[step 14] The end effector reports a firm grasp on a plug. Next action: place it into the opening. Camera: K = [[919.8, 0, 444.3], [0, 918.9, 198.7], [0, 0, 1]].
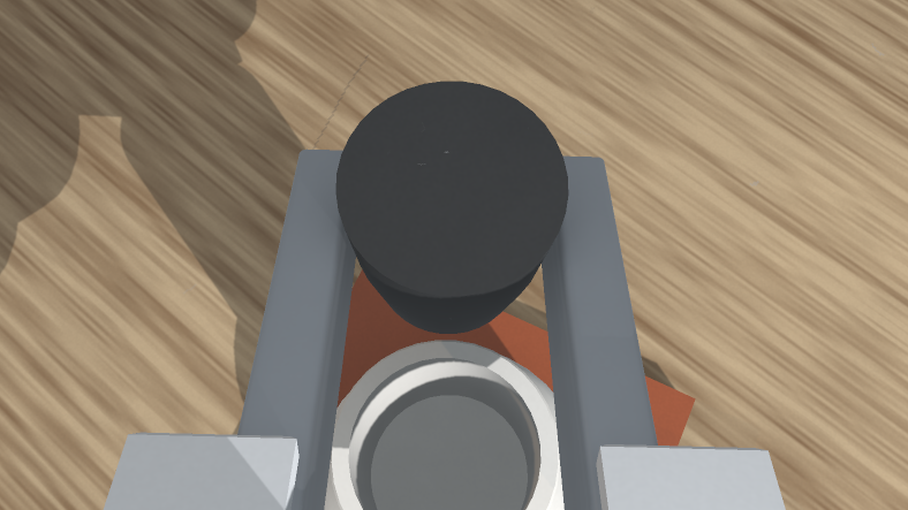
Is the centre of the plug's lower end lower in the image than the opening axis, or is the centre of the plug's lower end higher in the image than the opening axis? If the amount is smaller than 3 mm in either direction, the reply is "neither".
higher

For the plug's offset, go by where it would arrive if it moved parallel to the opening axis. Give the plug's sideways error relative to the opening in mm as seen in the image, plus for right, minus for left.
+0.7 mm

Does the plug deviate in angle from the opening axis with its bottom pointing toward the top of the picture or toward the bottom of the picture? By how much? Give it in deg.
0 deg
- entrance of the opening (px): (444, 453)
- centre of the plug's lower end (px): (448, 262)
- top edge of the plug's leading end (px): (448, 194)
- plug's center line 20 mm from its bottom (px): (450, 225)
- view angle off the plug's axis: 17 deg
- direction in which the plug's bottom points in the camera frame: [-0.01, 0.36, 0.93]

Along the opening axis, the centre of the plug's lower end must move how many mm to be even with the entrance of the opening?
Can't tell exactly when looking along the axis: probably 0 to 7 mm. A look from the side would help.
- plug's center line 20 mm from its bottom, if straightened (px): (445, 224)
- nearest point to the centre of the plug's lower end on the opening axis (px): (444, 452)
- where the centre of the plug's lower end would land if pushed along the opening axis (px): (448, 263)
